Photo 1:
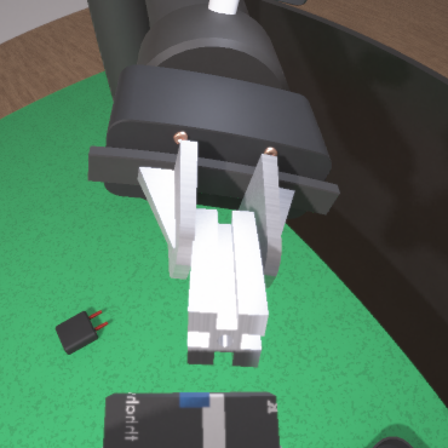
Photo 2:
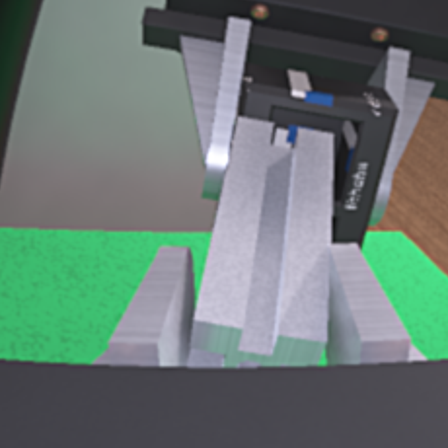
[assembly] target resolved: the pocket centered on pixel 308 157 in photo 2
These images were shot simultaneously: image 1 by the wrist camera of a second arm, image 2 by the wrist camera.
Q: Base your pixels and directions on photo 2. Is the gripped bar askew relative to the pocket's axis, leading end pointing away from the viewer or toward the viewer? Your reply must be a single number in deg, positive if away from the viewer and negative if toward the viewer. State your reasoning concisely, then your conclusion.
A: If it were straight, the gripped bar would be seen about 22° from end-on
It's seen about 38° from end-on
Its rear end leans 38 - 22 = 16° away from the viewer, so its leading end points toward the viewer
So: -16
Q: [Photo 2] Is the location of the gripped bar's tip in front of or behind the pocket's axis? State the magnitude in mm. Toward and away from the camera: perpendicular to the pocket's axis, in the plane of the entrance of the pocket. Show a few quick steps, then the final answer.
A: Photo 2: leading end at (277, 162), pocket at (308, 157)
Photo 1: leading end at (225, 340), pocket at (192, 410)
Let g be the gap along the axis, d the offset away from photo 2's camera, and s the offset to the right in photo 2
s ≈ -7.1 mm
In photo 2 it looks -0.2 mm out along the axis: 0.37 g + 0.93 d + 0.05 s = -0.2
In photo 1 it looks 18.2 mm out along the axis: 0.95 g - 0.28 d + 0.1 s = 18.2
Solving: g = 17.9 mm, d = -6.9 mm
So: In front, 6.9 mm
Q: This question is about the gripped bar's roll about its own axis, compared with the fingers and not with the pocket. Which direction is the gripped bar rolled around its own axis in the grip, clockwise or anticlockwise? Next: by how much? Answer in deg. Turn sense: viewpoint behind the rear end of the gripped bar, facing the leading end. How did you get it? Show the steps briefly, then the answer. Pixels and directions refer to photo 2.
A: Across its leading end, its midline runs from (231, 154) to (323, 171)
Square in the fingers, that would run from (231, 160) to (324, 165)
So it's rolled about 9° clockwise
So: Clockwise, 9°
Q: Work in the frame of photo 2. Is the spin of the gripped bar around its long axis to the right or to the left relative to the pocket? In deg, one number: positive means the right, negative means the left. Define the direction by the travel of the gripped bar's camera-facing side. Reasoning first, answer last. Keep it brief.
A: Across its leading end, its midline runs from (231, 154) to (323, 171)
Matched to the pocket, that would run from (231, 153) to (323, 171)
So it's rolled about 1° to the left
So: -1
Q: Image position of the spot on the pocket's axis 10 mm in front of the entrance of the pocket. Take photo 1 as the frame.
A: (191, 374)
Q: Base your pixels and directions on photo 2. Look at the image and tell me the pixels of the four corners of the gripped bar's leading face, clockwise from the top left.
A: (238, 116), (333, 134), (314, 205), (226, 189)
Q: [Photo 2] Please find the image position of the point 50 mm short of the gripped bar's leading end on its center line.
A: (252, 353)
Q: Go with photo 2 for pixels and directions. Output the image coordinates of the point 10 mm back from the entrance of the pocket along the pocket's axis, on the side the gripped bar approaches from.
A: (311, 173)
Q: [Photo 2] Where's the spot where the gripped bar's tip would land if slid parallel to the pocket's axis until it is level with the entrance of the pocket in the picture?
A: (275, 135)
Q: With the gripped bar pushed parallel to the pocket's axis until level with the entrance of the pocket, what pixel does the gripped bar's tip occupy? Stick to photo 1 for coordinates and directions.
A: (228, 405)
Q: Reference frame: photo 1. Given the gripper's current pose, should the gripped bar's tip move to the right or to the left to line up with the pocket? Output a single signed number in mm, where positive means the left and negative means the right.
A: 9.2
